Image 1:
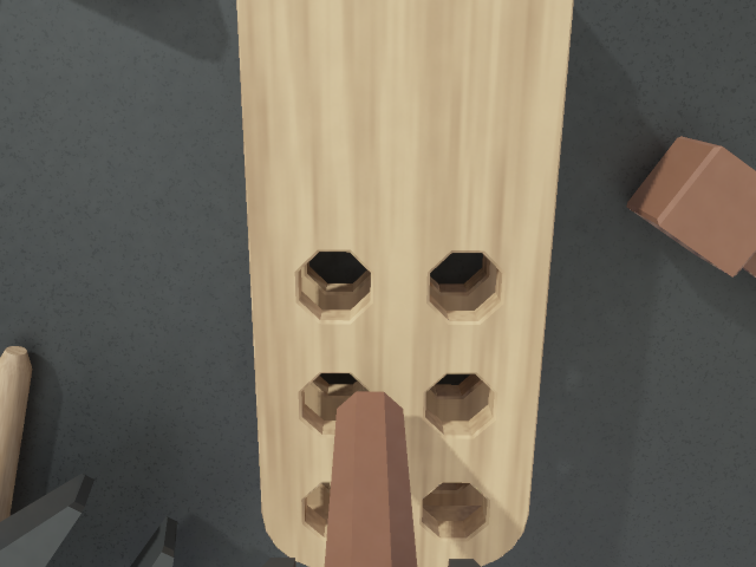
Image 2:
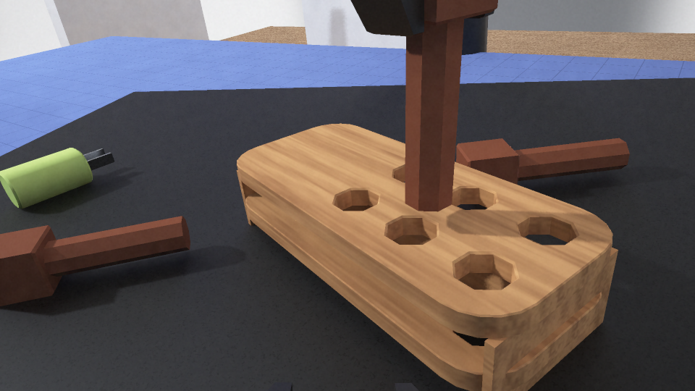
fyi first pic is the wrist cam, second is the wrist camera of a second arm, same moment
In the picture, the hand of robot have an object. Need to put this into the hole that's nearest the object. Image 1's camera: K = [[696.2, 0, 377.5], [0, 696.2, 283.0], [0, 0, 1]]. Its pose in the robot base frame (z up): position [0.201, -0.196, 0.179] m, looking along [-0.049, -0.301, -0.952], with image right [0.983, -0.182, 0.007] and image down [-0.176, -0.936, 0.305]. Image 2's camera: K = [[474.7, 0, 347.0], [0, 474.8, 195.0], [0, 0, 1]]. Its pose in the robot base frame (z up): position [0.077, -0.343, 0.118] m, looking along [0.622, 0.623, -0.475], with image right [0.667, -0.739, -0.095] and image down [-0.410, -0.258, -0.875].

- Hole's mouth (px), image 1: [335, 405]
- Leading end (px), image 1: [369, 420]
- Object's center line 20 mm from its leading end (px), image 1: [370, 477]
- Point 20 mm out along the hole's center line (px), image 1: [330, 453]
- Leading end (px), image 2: [428, 199]
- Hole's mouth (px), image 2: [411, 229]
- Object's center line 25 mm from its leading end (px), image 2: [430, 124]
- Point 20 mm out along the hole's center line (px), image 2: [409, 172]
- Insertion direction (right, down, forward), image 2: [0.10, 0.87, 0.48]
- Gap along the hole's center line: 8 mm
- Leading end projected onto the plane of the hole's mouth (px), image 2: [428, 219]
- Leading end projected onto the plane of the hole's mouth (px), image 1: [370, 404]

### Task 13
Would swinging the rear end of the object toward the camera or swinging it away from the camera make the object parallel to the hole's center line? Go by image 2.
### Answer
Away

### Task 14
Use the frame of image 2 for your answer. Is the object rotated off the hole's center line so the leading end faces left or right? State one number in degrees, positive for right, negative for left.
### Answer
-3

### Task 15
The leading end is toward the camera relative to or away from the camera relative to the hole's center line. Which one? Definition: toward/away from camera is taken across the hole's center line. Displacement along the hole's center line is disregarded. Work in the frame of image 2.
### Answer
Away

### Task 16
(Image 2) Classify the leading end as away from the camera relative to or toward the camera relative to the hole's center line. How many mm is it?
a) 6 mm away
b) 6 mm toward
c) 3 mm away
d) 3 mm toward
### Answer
a

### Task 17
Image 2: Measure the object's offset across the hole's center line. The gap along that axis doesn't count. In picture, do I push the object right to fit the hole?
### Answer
No

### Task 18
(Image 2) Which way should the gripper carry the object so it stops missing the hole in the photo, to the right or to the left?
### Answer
It should carry it to the left.

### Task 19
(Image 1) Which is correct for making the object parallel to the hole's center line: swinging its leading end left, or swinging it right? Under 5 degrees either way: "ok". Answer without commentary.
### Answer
ok
